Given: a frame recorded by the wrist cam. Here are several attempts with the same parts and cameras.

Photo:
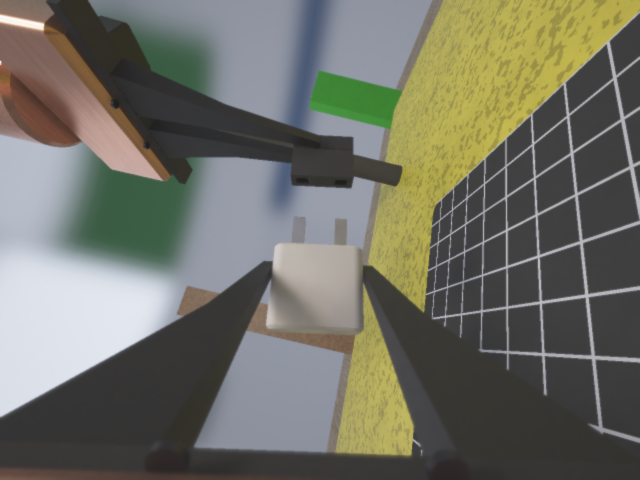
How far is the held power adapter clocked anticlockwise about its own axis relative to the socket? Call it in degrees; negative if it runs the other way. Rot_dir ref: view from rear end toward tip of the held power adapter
0

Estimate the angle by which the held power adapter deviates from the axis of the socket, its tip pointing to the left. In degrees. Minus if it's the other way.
0

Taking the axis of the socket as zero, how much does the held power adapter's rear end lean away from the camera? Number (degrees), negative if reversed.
0

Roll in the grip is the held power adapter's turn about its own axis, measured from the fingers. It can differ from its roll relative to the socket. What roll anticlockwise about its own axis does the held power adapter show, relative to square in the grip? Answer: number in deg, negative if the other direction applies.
0

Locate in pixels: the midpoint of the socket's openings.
[321, 181]

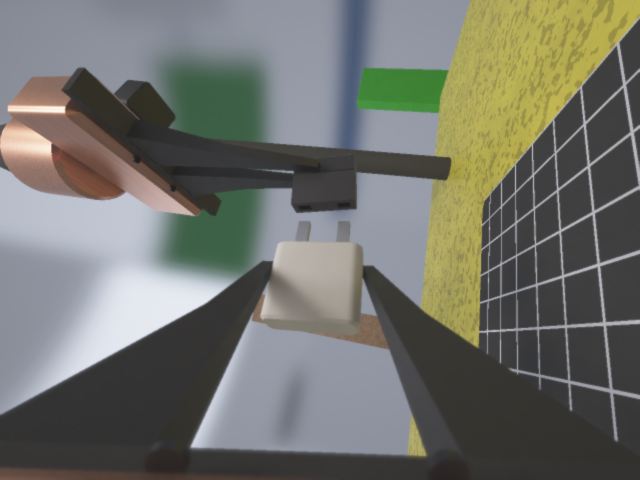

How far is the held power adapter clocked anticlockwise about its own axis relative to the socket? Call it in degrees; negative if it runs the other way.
-3

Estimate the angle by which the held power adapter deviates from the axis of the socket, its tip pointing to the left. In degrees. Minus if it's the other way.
-5

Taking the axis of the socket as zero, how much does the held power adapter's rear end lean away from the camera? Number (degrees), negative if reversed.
-11

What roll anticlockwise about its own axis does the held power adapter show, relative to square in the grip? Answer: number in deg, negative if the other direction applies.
11

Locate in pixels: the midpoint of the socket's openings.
[324, 206]

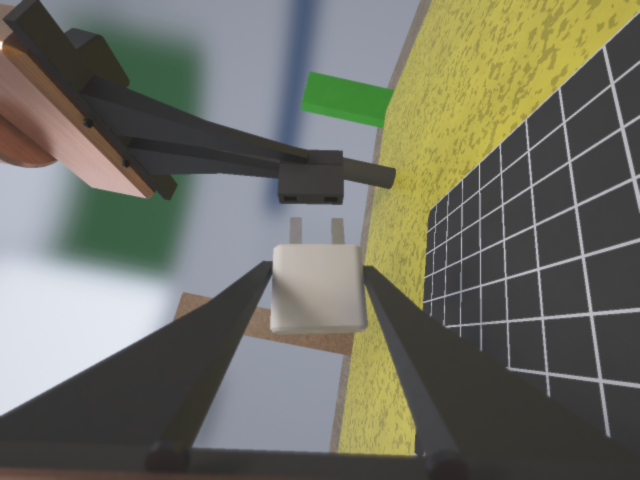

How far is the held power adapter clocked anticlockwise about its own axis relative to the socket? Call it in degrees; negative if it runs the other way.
-3

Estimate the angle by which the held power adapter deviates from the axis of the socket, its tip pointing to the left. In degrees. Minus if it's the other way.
2

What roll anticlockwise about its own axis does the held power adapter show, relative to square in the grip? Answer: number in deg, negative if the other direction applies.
-3

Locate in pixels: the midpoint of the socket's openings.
[310, 199]

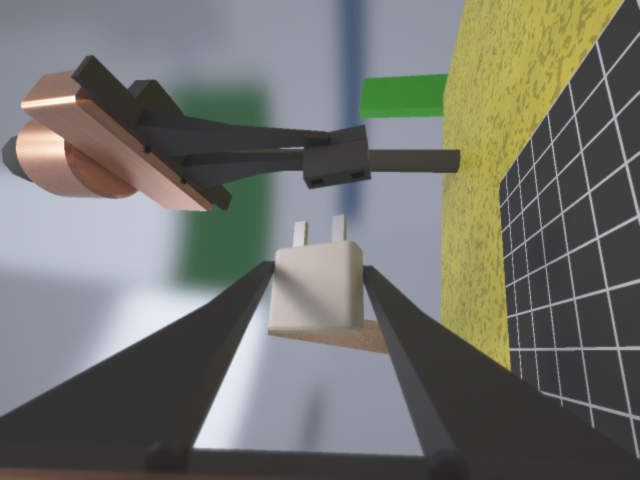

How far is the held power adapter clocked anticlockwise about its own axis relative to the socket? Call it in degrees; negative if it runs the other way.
8

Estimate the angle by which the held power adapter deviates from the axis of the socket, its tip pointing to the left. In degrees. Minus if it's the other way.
-2

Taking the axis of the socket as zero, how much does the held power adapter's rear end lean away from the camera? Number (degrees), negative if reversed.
2

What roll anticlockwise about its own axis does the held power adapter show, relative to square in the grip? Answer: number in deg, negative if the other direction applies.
24

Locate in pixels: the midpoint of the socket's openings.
[337, 178]

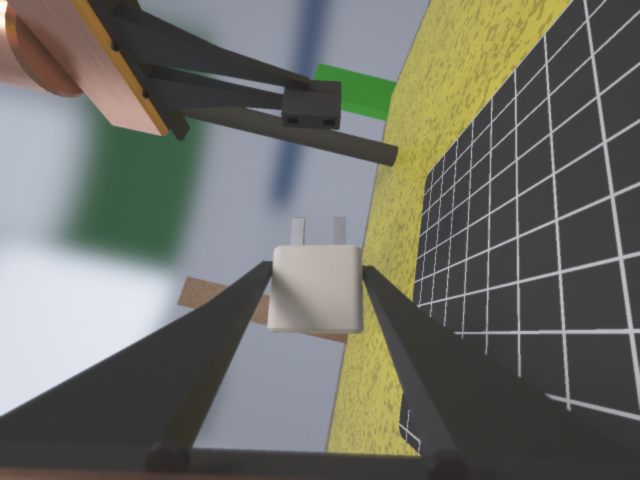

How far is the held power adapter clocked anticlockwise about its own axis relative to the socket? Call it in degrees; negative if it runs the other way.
7

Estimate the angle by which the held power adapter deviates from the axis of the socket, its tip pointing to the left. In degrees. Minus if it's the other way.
1

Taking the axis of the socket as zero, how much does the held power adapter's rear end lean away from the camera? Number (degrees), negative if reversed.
3

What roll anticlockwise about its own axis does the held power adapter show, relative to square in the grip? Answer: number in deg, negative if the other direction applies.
7

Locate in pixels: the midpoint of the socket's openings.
[311, 122]

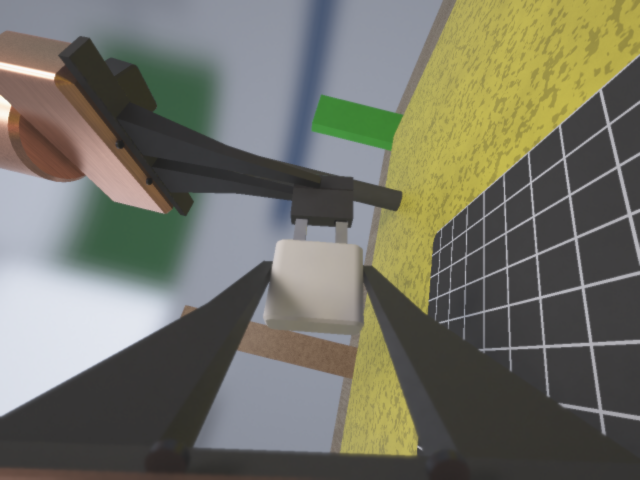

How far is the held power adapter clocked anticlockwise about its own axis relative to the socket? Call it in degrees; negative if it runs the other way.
0

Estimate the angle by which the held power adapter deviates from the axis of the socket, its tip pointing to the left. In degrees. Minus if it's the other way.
-1

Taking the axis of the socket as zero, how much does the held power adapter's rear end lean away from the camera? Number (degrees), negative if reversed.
-6

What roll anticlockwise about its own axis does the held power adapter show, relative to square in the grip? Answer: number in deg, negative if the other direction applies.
0

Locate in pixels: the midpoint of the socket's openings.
[321, 221]
